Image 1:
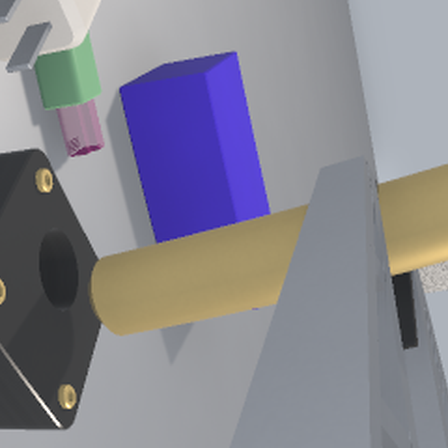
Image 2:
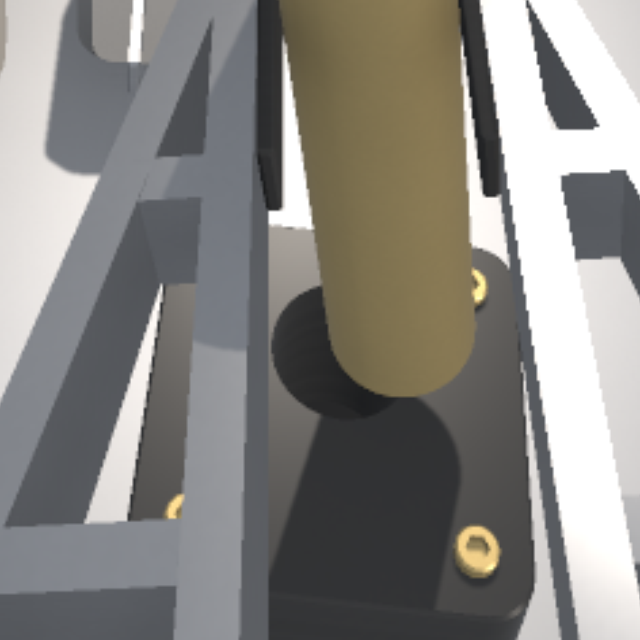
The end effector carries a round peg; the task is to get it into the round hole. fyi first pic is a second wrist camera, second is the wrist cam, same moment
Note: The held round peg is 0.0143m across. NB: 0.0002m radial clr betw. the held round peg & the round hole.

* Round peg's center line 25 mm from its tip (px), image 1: [232, 269]
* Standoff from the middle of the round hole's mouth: 8 mm
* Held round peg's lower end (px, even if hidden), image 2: [402, 337]
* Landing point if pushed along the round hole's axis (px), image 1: [67, 300]
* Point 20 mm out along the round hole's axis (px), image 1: [163, 259]
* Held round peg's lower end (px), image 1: [105, 297]
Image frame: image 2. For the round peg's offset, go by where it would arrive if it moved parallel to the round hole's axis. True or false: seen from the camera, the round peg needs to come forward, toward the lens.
False
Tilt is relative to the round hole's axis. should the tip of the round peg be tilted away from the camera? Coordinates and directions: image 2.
no
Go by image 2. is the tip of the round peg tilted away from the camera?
yes
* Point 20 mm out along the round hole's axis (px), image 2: [362, 230]
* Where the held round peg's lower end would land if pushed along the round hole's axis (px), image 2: [394, 379]
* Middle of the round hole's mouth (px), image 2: [342, 348]
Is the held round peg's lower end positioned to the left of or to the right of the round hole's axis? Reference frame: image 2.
Right
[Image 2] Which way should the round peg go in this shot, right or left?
It should go left.
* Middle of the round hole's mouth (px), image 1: [59, 269]
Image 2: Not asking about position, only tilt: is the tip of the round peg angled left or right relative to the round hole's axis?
Right
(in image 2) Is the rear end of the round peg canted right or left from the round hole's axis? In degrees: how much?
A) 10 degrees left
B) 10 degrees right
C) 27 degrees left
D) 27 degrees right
A
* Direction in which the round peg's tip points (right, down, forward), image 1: [-0.93, 0.31, 0.21]
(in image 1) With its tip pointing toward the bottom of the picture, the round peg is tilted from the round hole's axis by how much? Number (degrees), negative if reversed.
6
